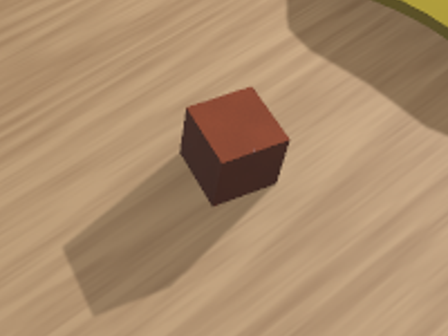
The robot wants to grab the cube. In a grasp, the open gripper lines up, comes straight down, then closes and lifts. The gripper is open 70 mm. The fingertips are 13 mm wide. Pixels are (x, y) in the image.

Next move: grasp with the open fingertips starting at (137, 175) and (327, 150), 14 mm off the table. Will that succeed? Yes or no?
Yes
